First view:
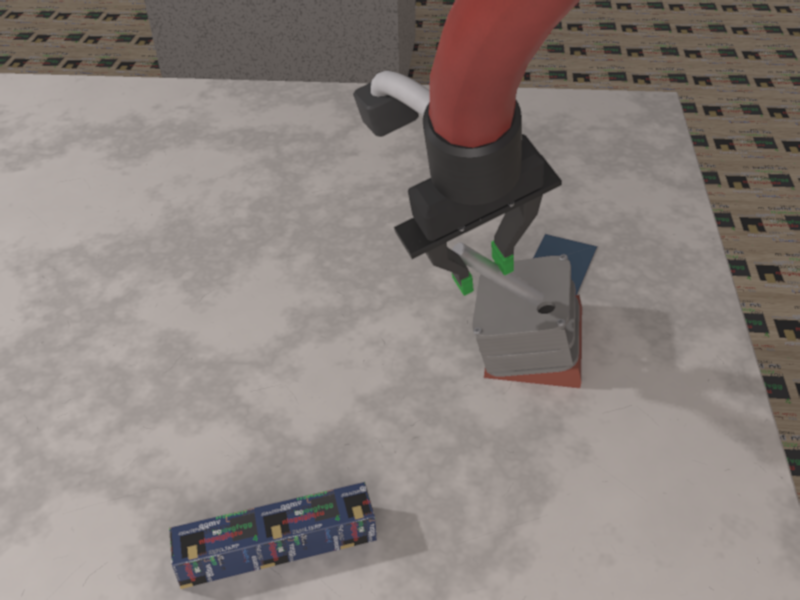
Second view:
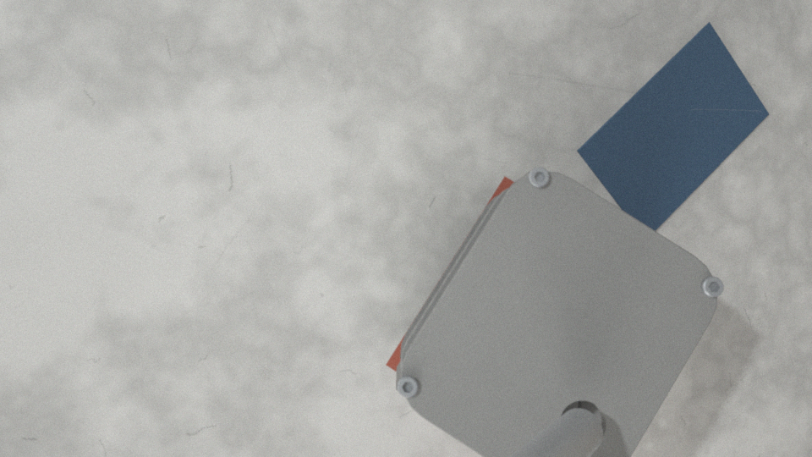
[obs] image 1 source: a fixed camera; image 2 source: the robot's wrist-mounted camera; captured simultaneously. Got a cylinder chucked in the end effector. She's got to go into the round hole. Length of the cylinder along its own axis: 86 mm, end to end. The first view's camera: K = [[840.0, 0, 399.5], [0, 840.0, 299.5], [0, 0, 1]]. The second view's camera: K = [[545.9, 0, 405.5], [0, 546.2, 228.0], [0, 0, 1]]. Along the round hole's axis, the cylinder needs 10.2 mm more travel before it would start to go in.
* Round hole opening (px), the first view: (546,307)
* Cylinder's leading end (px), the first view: (538,298)
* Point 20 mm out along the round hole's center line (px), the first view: (540,287)
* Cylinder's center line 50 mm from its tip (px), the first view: (492,271)
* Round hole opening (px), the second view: (582,424)
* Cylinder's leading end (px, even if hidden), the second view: (581,429)
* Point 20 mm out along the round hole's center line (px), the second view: (608,446)
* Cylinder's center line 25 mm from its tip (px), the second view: (554,455)
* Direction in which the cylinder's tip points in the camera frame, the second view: [0.53, 0.06, 0.84]
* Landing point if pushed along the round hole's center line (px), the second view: (570,419)
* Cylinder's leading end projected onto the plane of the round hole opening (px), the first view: (540,308)

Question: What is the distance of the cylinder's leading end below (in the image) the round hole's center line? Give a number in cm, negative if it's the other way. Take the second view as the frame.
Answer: -0.16

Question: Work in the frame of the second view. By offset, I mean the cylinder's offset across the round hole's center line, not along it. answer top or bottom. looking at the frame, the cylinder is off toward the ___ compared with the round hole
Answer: top

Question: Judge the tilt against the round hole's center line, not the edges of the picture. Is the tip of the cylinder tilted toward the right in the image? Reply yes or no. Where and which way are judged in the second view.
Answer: yes

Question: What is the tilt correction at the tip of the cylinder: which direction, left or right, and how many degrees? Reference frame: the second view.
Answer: Left, 32.8°
